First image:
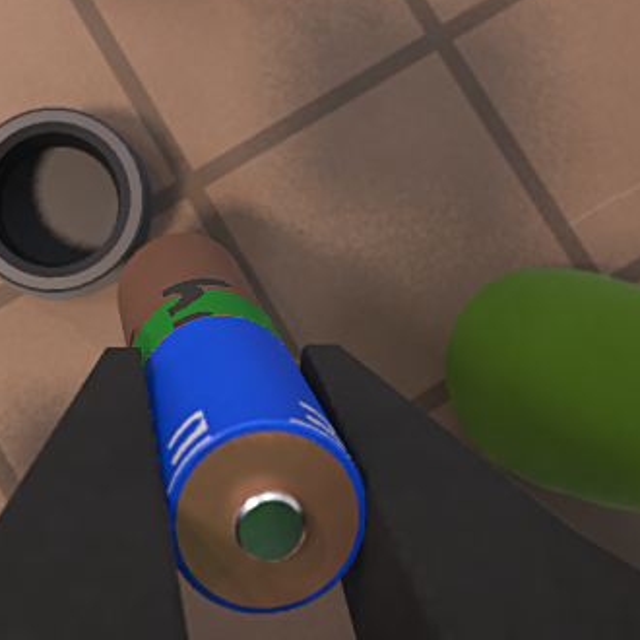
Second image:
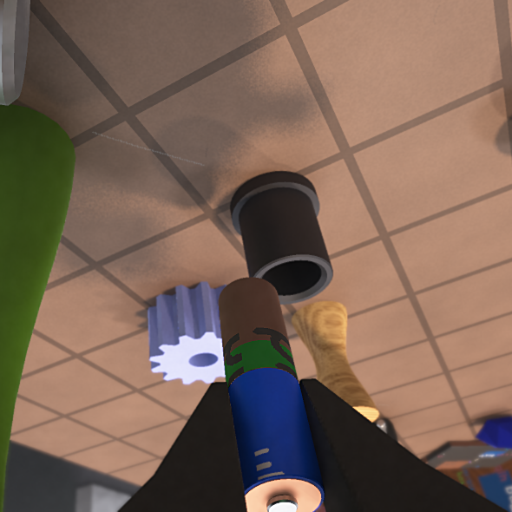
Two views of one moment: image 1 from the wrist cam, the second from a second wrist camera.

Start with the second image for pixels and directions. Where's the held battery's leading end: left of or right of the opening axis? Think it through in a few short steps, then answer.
Tip at [248, 299], opening at [292, 281]
Gap along the axis ≈ 12.0 mm
Pushed straight in, it lands at [241, 260]
Its miss has a component of 45.4 px left
Scale that way ≈ 3.84 px/mm
Offset = 45.4 / 3.84 = 11.8 mm
So: left
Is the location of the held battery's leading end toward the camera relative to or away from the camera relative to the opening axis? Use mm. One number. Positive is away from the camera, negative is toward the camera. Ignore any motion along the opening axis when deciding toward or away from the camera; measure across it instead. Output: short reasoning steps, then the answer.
Tip at [248, 299], opening at [292, 281]
Gap along the axis ≈ 12.0 mm
Pushed straight in, it lands at [241, 260]
Its miss has a component of 31.7 px toward the camera
Scale that way ≈ 2.23 px/mm
Offset = 31.7 / 2.23 = 14.2 mm
So: -14.2
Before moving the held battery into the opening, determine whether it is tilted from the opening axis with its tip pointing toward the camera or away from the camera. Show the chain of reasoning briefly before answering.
If it were straight, the held battery would be seen about 57° from end-on
It's seen about 41° from end-on
Its back end leans 57 - 41 = 16° toward the camera, so its tip points away from the camera
So: away
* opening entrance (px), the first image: [53, 198]
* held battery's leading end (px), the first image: [181, 294]
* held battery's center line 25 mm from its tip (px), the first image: [214, 381]
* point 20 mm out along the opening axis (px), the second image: [308, 347]
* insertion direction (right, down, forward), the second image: [-0.11, -0.77, 0.63]
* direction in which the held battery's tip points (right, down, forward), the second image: [-0.06, -0.57, 0.82]
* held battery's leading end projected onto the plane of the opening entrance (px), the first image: [174, 290]
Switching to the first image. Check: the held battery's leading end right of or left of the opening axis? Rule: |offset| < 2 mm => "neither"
right
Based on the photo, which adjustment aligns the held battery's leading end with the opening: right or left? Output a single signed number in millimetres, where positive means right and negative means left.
-14.8
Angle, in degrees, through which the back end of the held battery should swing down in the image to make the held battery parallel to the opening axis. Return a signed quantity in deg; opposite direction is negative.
-16
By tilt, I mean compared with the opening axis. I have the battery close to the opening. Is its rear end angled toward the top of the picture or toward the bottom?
Bottom
